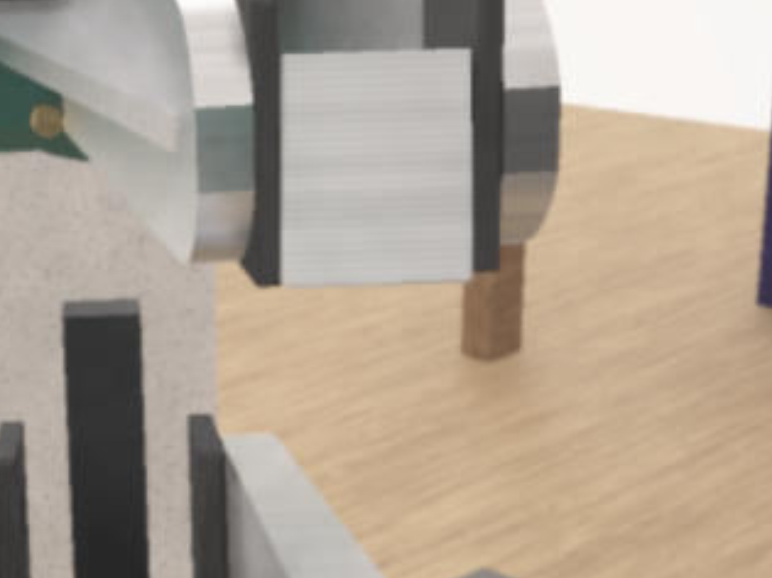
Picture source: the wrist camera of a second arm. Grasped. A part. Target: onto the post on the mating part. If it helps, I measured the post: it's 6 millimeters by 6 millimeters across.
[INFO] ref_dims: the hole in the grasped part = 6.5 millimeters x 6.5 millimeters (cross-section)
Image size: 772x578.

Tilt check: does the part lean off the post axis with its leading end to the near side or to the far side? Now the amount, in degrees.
6° to the near side
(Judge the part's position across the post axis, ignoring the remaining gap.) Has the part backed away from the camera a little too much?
Yes
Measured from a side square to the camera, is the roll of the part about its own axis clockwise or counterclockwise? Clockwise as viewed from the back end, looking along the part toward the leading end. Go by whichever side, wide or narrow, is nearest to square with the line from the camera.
counterclockwise
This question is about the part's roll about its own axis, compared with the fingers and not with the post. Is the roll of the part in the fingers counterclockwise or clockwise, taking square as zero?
clockwise
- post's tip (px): x=101, y=307
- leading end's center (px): x=364, y=277
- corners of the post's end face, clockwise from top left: x=62, y=301, x=138, y=298, x=141, y=313, x=61, y=316
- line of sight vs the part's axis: 85°
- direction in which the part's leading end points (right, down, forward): [0.03, 0.99, 0.11]
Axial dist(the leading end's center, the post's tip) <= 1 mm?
yes
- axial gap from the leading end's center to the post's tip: 0.9 mm
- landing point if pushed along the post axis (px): x=364, y=289
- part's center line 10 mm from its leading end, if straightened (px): x=363, y=151
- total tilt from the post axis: 6°
